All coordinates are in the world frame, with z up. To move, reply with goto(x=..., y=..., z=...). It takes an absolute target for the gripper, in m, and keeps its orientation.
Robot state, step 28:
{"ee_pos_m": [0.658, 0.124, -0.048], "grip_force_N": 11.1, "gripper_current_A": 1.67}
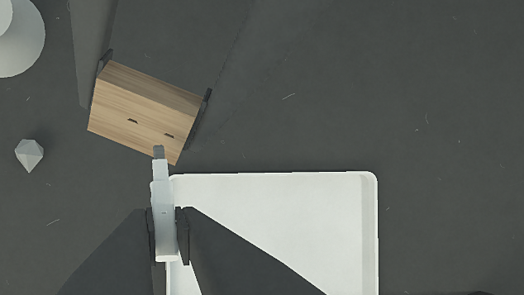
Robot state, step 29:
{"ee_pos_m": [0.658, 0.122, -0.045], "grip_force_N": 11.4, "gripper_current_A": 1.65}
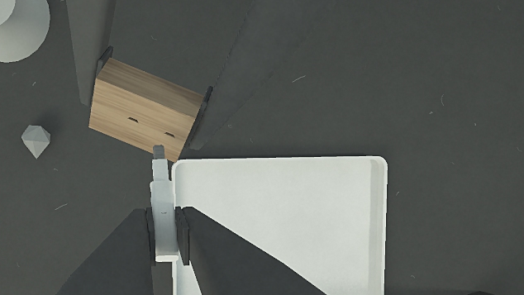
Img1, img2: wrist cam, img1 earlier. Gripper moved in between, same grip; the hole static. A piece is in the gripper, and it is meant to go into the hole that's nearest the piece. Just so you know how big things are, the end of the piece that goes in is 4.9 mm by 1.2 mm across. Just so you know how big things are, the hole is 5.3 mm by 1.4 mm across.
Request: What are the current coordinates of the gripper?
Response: [0.658, 0.122, -0.045]
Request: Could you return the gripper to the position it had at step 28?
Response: goto(x=0.658, y=0.124, z=-0.048)
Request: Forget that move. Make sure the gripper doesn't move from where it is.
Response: goto(x=0.658, y=0.122, z=-0.045)
